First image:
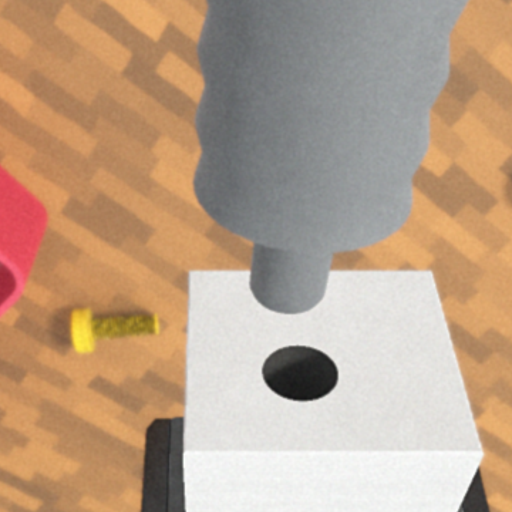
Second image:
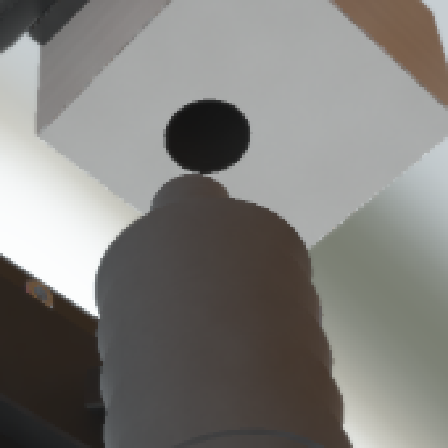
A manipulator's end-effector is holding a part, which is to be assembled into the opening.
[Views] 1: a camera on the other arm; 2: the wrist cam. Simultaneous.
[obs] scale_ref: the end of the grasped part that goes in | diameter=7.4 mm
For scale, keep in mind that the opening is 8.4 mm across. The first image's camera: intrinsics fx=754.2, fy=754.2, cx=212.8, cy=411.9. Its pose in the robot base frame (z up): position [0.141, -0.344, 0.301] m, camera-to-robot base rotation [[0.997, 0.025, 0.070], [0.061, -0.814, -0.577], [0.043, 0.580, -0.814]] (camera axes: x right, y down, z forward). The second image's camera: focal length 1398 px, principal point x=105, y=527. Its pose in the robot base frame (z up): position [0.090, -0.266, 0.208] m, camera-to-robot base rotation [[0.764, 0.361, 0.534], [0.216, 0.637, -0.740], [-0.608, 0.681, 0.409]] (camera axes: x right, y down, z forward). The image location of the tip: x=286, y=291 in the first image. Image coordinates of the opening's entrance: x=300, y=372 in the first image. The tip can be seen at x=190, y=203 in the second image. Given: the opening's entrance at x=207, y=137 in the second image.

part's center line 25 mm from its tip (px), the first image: x=327, y=17
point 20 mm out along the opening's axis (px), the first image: x=320, y=218
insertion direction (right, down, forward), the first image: [0.00, 0.64, 0.77]
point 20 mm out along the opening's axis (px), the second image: x=218, y=270
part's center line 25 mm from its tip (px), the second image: x=219, y=400
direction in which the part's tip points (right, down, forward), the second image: [-0.05, -0.77, 0.64]
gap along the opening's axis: 12.1 mm
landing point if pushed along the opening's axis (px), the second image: x=185, y=126
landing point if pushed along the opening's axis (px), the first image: x=278, y=376

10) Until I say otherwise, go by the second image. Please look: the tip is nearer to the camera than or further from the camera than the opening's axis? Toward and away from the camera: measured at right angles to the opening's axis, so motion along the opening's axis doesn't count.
nearer

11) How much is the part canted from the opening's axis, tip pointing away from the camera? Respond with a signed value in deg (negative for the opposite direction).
-1

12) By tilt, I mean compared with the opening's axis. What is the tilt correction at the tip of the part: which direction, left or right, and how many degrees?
Right, 3°

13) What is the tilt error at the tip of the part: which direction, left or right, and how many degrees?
Left, 3°
